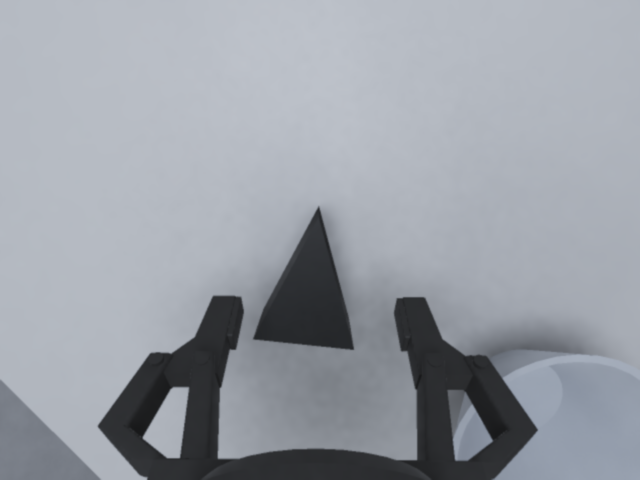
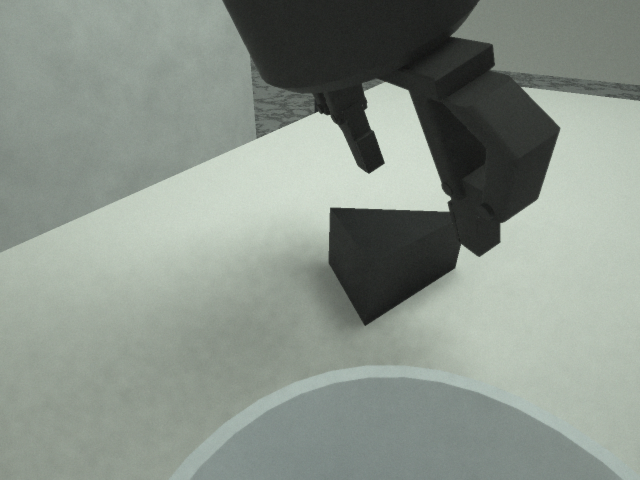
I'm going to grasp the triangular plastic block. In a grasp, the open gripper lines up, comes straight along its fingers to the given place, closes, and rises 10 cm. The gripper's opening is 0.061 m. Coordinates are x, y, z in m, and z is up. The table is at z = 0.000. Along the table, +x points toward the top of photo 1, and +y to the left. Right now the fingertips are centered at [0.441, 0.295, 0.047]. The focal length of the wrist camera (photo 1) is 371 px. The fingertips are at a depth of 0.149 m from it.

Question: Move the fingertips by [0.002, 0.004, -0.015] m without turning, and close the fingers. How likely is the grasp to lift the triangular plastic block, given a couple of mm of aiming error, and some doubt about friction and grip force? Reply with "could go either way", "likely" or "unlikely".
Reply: could go either way
